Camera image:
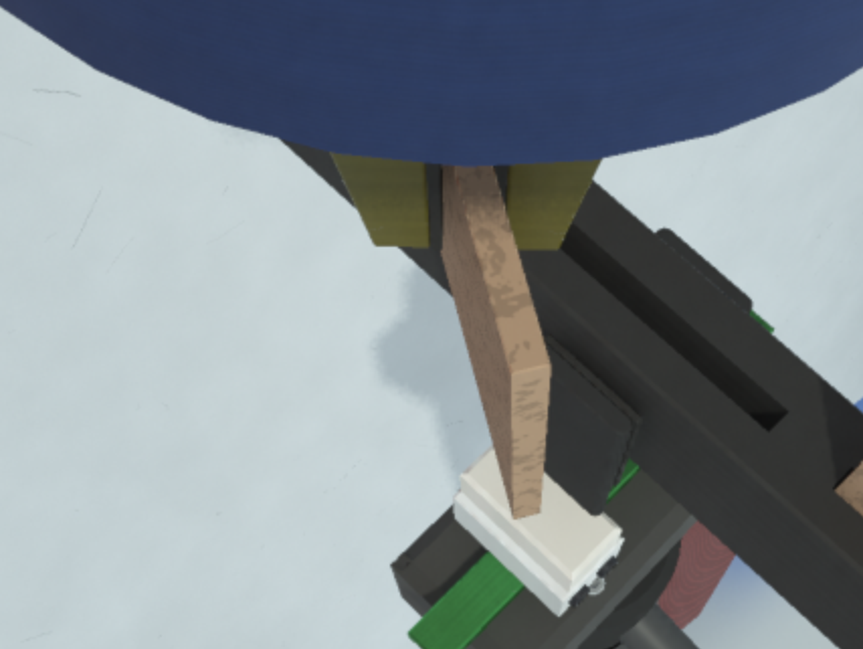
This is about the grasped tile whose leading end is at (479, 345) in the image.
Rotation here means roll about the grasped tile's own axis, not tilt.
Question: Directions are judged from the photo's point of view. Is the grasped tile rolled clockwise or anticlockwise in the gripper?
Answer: anticlockwise
